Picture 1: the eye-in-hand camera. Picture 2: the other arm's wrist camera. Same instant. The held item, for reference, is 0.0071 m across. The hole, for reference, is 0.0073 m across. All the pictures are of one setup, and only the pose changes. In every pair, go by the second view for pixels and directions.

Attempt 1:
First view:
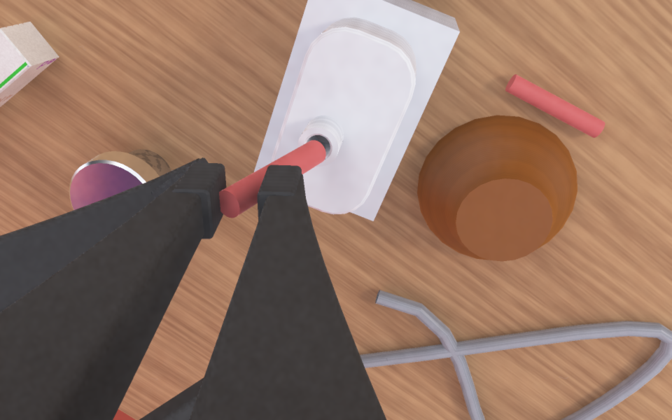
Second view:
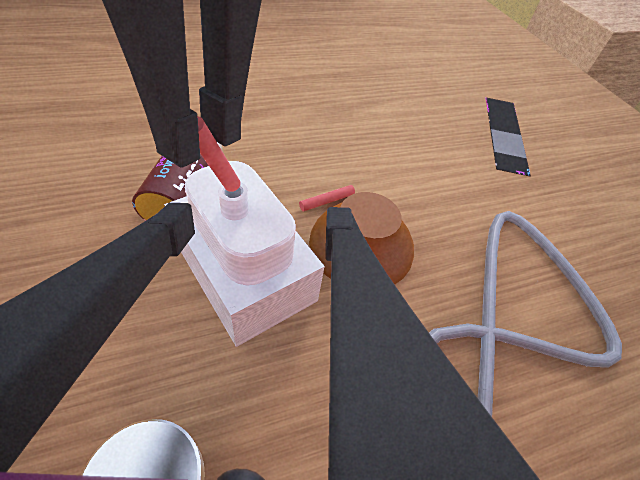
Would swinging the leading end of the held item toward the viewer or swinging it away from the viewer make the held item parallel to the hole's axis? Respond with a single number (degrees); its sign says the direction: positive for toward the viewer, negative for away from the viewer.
16
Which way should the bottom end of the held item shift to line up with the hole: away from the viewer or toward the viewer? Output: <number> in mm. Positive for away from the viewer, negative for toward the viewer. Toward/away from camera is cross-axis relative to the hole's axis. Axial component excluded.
0.0
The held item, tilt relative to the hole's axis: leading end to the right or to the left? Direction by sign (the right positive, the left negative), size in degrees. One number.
15
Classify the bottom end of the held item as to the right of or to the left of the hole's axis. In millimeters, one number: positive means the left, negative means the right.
0.0
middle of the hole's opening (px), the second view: [233, 190]
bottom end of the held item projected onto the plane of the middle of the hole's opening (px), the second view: [232, 190]

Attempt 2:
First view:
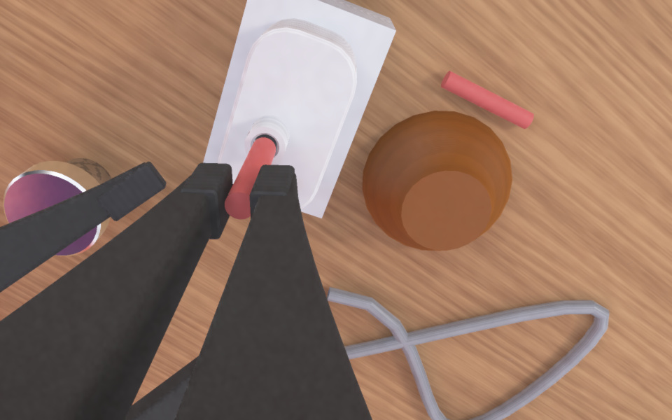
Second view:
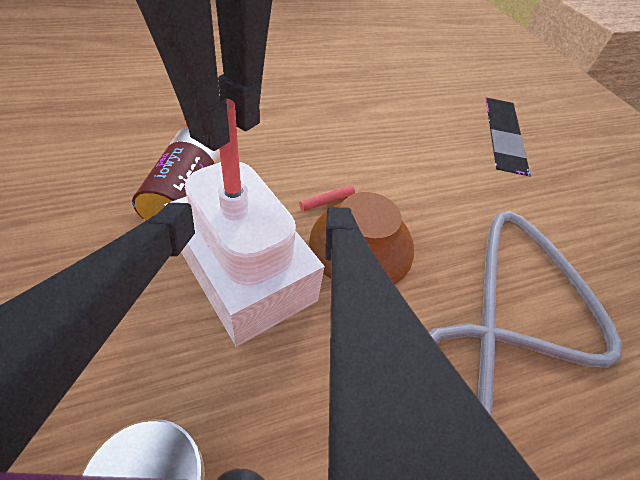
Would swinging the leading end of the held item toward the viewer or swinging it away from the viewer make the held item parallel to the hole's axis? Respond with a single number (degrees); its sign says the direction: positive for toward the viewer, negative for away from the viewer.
0
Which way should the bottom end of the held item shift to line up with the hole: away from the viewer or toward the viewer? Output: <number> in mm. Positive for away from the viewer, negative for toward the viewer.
0.0
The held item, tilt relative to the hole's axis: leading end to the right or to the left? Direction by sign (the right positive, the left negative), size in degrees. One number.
0
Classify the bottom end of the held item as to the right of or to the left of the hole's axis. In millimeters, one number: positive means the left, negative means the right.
0.0
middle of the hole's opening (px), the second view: [233, 190]
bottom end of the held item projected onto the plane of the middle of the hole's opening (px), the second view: [233, 190]
